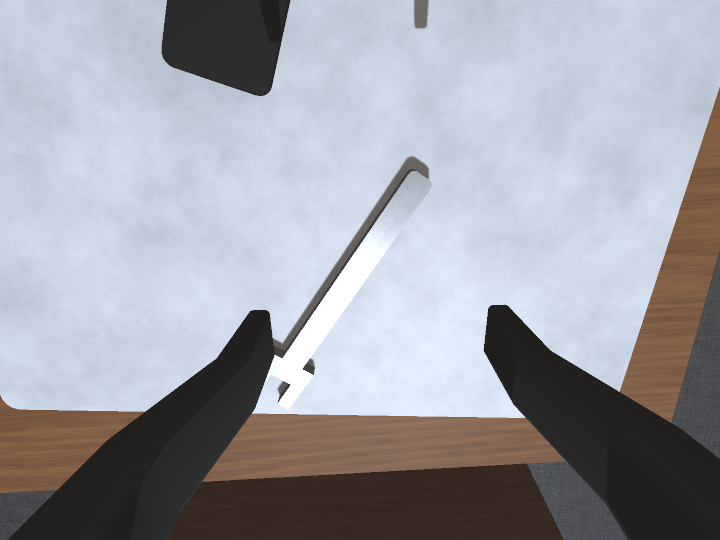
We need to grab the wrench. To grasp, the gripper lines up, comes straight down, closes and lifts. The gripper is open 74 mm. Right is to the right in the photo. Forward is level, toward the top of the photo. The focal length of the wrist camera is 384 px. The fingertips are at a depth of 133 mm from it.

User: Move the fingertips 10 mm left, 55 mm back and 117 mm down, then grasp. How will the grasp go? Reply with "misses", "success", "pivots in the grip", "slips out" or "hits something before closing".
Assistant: misses
